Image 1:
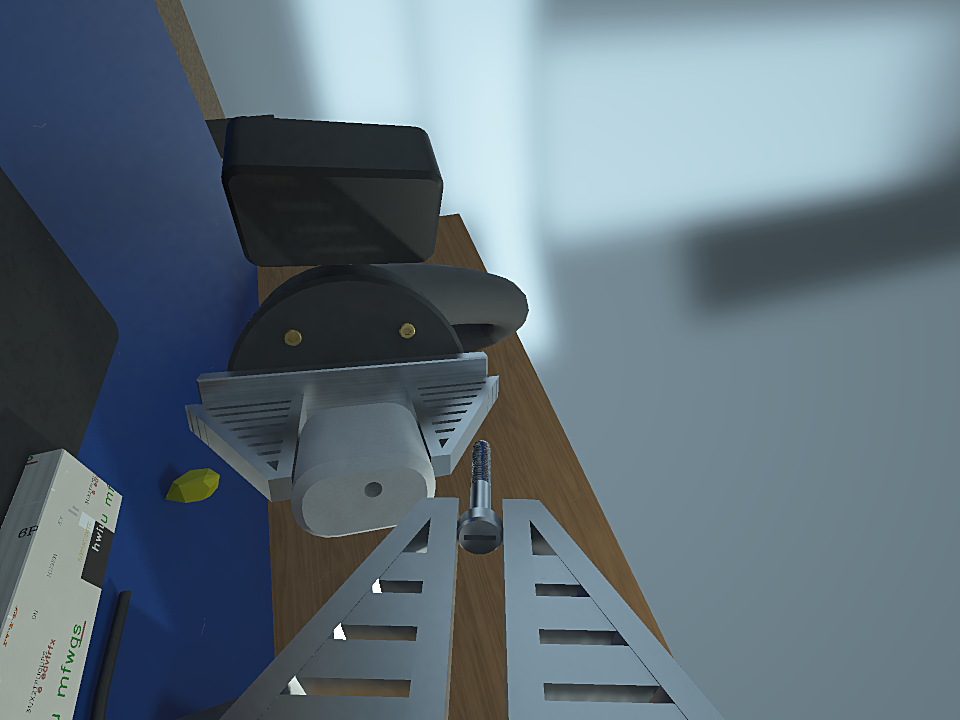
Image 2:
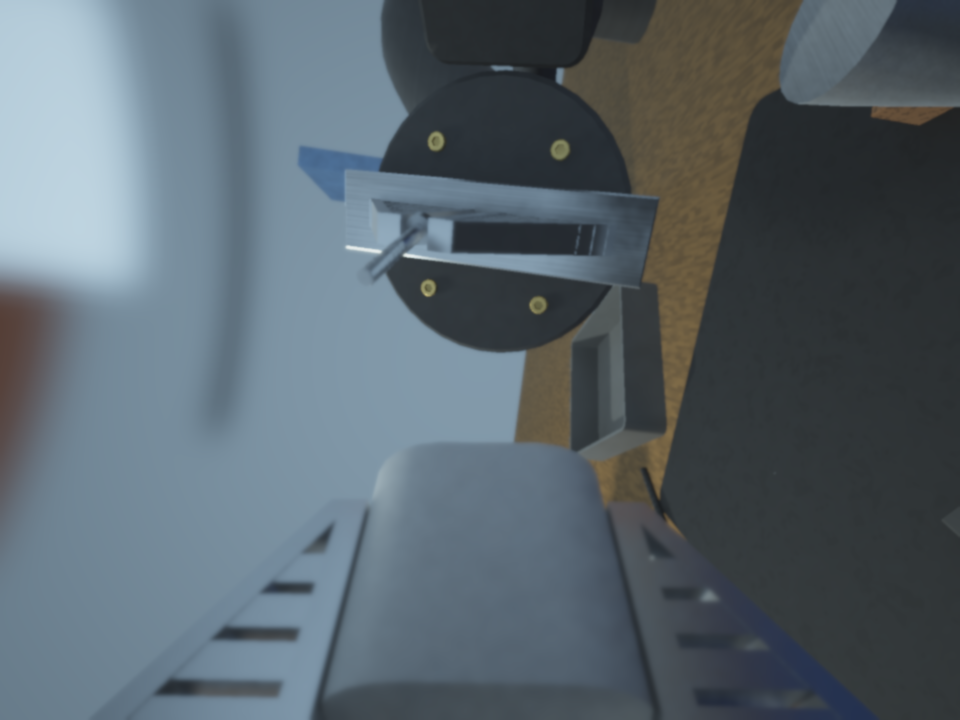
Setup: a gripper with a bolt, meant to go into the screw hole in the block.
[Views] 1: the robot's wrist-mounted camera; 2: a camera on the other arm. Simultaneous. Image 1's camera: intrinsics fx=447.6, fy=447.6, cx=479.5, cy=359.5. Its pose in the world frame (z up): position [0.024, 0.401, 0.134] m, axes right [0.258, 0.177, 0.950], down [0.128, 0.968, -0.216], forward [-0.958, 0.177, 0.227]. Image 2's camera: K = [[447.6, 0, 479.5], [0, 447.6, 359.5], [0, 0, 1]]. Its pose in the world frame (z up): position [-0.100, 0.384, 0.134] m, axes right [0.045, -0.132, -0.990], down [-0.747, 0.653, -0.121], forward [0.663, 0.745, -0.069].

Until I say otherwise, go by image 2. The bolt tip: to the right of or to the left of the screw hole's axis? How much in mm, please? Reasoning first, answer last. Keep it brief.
Tip at (364, 278), screw hole at (477, 465)
Gap along the axis ≈ 20.2 mm
Pushed straight in, it lands at (326, 355)
Its miss has a component of 168.8 px to the left
Scale that way ≈ 7.78 px/mm
Offset = 168.8 / 7.78 = 21.7 mm
=> 21.7 mm left
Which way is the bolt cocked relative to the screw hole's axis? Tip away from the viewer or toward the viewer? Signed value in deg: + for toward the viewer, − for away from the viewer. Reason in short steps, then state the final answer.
Tip at (364, 278)
20 mm back along its center line: (419, 230)
If it were straight, that would be at (388, 230)
The difference has a component of 9.4 px toward the viewer
At about 5.08 px/mm, that's 9.4 / 5.08 = 1.9 mm
Its back end leans asin(1.9 / 20) = 5° that way, so its tip points away from the viewer
=> -5
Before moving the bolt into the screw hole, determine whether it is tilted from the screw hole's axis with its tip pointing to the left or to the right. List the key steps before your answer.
Tip at (364, 278)
20 mm back along its center line: (419, 230)
If it were straight, that would be at (388, 230)
The difference has a component of 31.1 px to the right
At about 5.43 px/mm, that's 31.1 / 5.43 = 5.7 mm
Its back end leans asin(5.7 / 20) = 17° that way, so its tip points to the left
=> left
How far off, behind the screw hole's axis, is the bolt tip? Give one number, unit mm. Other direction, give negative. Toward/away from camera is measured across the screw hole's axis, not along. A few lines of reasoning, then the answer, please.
Image 2: tip at (364, 278), screw hole at (477, 465)
Image 1: tip at (481, 447), screw hole at (373, 489)
Let g be the gap along the axis, d the offset away from image 2's camera, and s the offset to the right in image 2
s ≈ -21.7 mm
In image 2 it looks 27.5 mm out along the axis: 0.77 g - 0.63 d - 0.14 s = 27.5
In image 1 it looks -3.5 mm out along the axis: 0.57 g + 0.8 d + 0.17 s = -3.5
Solving: g = 20.2 mm, d = -14.2 mm
=> -14.2
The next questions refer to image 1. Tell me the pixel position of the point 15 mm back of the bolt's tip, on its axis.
(480, 502)
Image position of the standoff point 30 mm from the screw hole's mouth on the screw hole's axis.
(387, 605)
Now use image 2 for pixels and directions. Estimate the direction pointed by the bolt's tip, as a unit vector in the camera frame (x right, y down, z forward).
[-0.32, 0.58, -0.75]
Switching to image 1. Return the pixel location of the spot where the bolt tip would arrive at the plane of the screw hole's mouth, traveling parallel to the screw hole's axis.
(453, 399)
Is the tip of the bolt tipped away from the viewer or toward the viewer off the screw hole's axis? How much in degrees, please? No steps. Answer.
5° away
